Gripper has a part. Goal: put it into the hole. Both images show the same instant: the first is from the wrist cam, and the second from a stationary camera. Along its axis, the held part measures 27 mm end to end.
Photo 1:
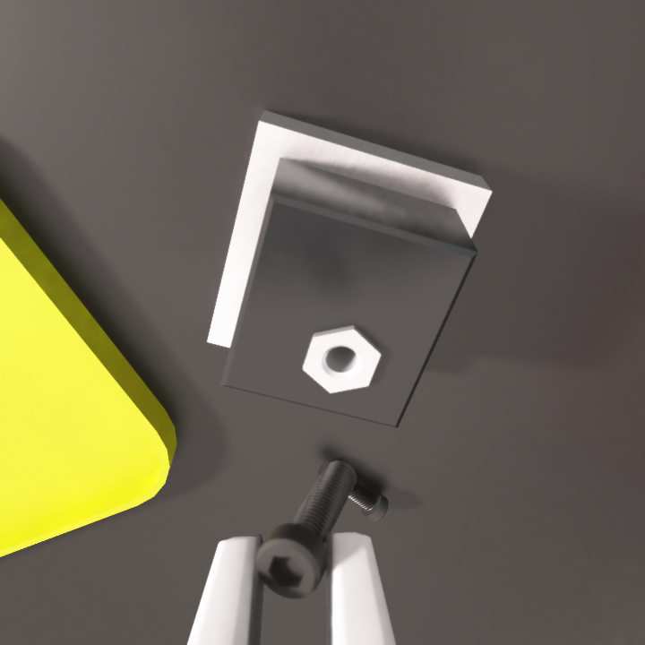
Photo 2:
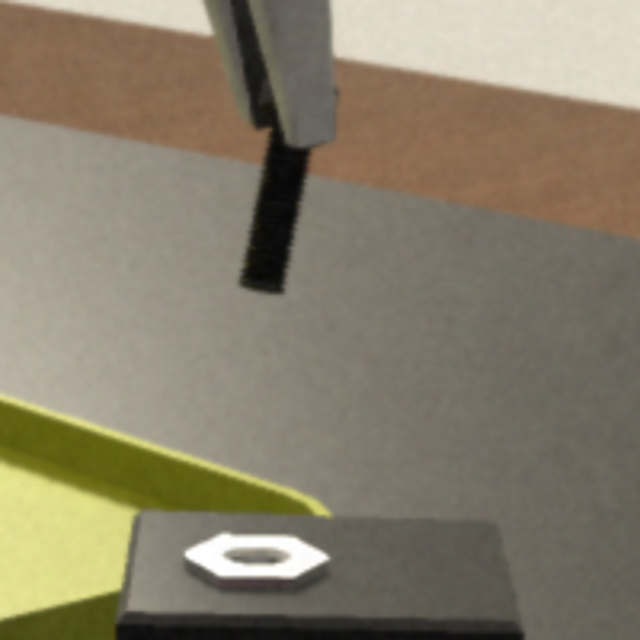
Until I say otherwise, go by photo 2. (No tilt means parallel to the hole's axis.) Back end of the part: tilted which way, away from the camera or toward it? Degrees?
Away from the camera, 20°
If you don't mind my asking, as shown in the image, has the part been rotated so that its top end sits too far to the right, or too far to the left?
Its top end sits 8° too far to the right.
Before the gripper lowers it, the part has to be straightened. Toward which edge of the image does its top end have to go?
Left
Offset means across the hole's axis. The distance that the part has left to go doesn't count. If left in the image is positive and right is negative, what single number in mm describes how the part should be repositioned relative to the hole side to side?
-1 mm
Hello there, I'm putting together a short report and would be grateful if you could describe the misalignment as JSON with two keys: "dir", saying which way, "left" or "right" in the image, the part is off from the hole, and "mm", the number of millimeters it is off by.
{"dir": "left", "mm": 1}
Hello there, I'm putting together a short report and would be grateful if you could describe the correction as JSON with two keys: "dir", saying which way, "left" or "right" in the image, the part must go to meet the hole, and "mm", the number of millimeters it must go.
{"dir": "right", "mm": 1}
